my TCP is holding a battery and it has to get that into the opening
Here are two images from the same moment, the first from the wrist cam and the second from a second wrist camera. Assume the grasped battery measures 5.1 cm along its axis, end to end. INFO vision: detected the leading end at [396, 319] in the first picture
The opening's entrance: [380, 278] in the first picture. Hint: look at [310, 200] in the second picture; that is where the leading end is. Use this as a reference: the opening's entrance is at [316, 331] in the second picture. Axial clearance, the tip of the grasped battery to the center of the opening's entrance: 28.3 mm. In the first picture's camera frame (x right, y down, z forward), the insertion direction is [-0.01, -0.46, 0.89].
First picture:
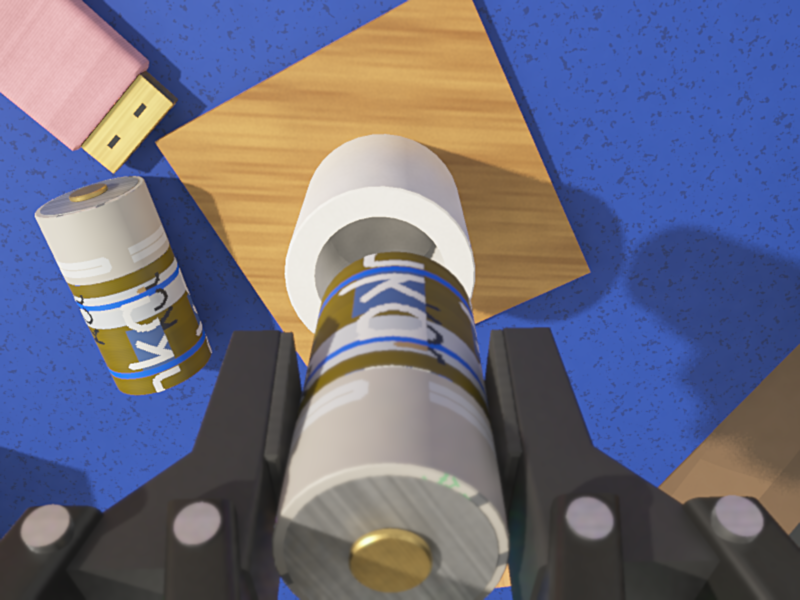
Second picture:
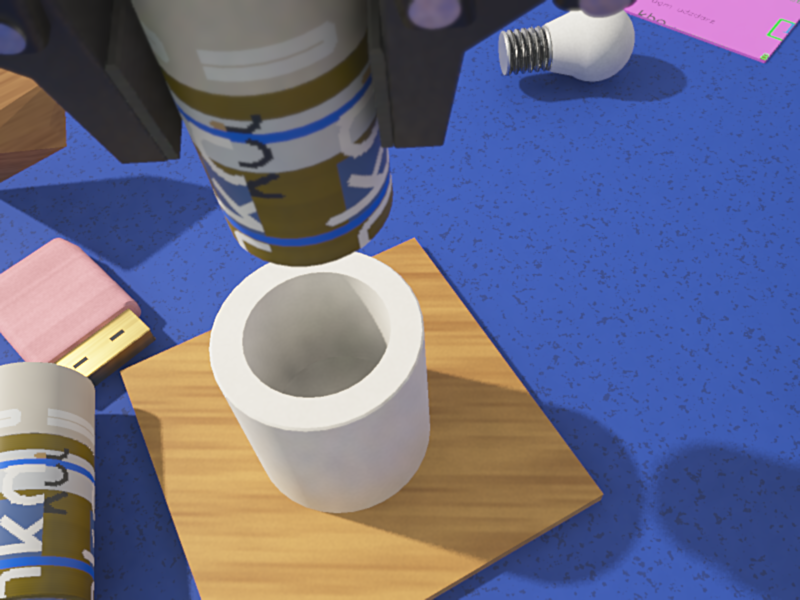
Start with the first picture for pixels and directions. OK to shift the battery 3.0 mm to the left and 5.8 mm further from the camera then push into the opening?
No. Tilt the battery's back end 2° nearer to the camera, pivoting on its leading end. Then make that move, and guide it straight in.
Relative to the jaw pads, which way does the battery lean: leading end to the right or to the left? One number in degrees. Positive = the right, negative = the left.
1
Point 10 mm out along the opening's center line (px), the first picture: [379, 300]
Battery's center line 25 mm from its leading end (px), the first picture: [393, 412]
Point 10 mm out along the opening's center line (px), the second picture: [307, 299]
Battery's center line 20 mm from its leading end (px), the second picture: [283, 101]
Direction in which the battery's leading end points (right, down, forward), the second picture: [0.07, 0.54, 0.84]
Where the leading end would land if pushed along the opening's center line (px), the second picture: [334, 304]
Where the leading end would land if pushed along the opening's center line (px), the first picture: [395, 253]
